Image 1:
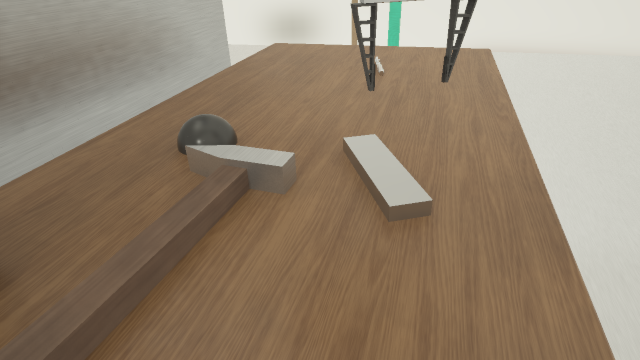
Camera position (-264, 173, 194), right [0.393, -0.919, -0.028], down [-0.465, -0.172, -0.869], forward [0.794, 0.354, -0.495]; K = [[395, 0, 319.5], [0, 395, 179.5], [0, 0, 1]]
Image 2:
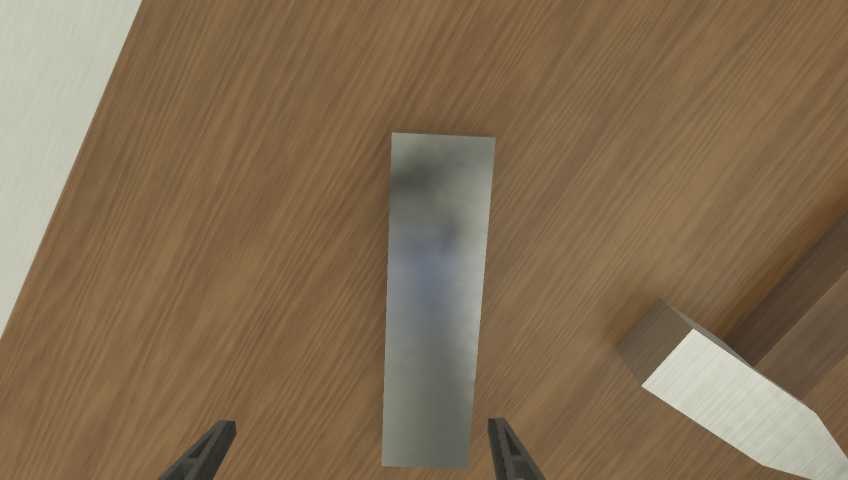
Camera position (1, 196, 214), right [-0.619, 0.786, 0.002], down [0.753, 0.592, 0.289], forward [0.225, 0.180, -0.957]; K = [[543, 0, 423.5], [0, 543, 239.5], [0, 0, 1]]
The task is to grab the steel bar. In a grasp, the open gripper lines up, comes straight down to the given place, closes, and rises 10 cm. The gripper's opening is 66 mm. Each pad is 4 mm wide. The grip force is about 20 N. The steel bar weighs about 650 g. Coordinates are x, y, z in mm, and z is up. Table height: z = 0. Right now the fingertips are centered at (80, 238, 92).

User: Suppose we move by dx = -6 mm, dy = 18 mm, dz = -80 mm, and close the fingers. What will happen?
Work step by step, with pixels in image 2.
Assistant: Open fingertips: (345, 319) and (507, 318)
Their height above the table: 12 mm
Way in: clear.
The fingers overlap it by 4 mm from their tips.
Width at the pads: 37 mm
Once gripped, the pads press on it head-on.
Weight: about 650 g
Center of mass: (432, 309), 3 mm horizontally from the middle of where it's gripped
The pads can hold that.
Answer: It's held firmly, and lifts cleanly.

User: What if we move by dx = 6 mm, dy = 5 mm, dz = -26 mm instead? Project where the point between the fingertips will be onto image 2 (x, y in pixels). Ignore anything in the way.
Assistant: (373, 396)

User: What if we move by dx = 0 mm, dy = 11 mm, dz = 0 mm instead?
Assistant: (396, 448)

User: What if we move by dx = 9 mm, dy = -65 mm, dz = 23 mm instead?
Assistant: (68, 356)

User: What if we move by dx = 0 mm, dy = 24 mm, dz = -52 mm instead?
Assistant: (429, 372)
